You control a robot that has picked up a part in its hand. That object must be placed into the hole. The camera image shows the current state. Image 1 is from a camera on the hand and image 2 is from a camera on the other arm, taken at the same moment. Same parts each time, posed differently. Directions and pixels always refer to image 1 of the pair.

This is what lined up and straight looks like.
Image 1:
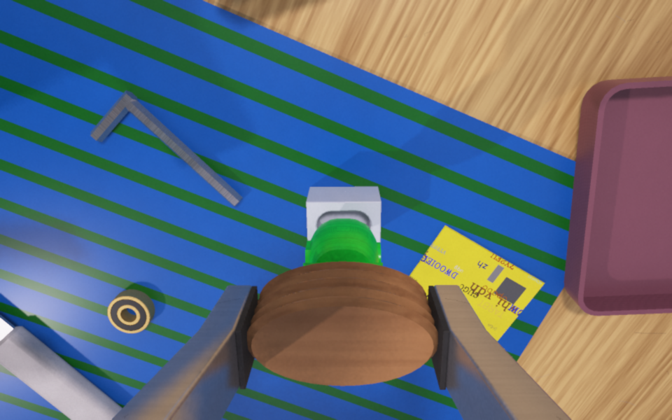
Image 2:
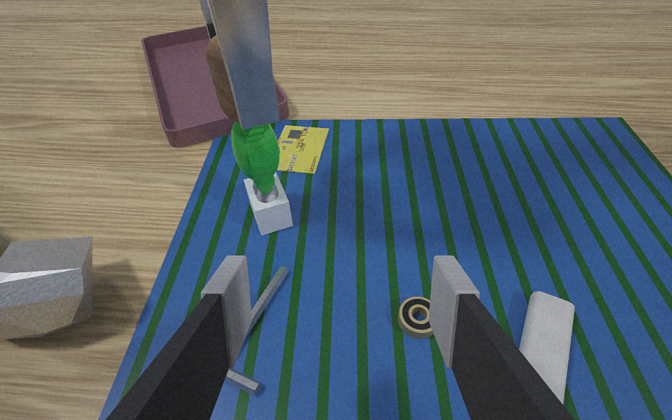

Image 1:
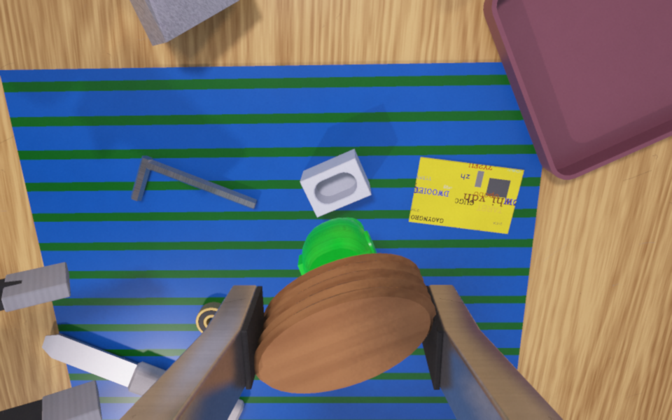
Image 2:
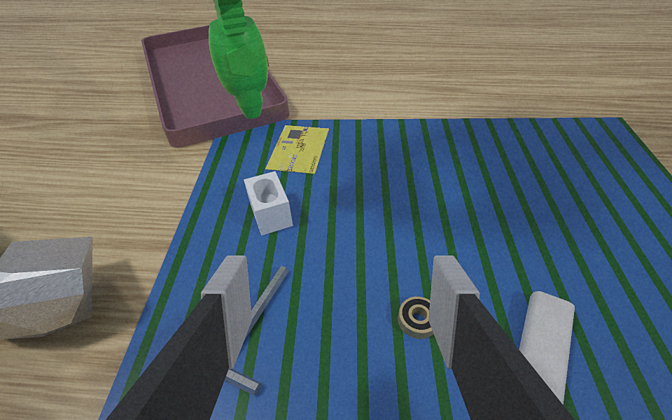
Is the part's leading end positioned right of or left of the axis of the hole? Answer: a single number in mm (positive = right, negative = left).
2

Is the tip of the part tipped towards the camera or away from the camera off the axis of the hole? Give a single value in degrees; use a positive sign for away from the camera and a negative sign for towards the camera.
1

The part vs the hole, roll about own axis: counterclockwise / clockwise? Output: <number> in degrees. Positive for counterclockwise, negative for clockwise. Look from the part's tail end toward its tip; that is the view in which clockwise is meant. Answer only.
-1

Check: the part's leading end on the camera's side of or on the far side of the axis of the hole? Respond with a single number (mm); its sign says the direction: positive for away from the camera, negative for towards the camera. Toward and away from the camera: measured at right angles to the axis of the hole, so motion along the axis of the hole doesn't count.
2

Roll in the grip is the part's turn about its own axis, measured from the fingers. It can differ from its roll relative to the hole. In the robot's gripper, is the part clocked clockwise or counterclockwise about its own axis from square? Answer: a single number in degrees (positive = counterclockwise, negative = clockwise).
22
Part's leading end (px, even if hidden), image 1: (337, 230)
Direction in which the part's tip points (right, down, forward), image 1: [-0.02, -0.32, 0.95]

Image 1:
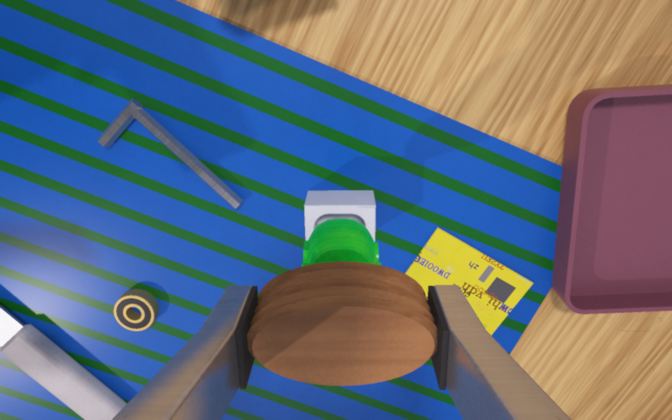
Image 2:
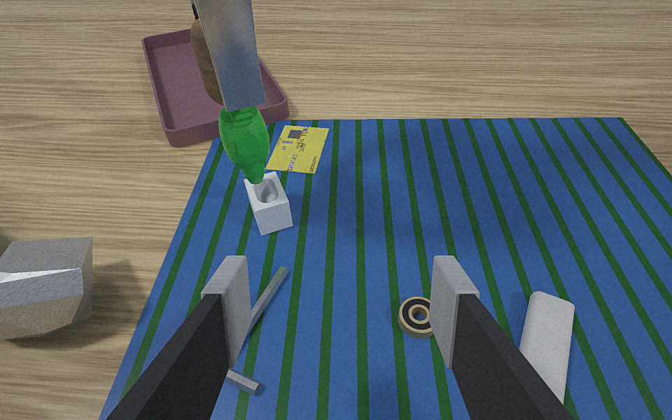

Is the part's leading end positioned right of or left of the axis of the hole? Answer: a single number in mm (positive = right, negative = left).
0

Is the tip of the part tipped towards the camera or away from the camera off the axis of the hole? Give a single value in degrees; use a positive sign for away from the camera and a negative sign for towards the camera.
0

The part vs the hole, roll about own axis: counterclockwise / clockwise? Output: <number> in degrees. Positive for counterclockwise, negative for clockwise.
0

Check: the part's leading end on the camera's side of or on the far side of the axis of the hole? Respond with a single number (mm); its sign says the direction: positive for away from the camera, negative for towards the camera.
-5

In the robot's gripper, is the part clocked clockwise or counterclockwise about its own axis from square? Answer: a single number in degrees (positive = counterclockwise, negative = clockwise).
0
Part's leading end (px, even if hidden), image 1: (340, 229)
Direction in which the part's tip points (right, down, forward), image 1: [0.00, -0.32, 0.95]
